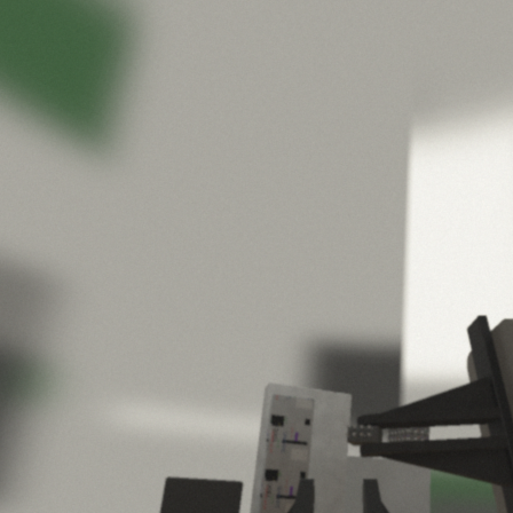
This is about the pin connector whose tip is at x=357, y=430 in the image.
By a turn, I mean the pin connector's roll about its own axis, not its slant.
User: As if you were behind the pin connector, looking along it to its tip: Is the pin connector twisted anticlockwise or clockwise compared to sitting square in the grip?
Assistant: Anticlockwise
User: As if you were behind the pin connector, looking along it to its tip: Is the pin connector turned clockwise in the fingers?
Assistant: No
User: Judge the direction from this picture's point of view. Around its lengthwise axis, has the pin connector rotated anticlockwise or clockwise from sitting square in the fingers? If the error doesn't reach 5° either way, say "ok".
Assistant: Clockwise
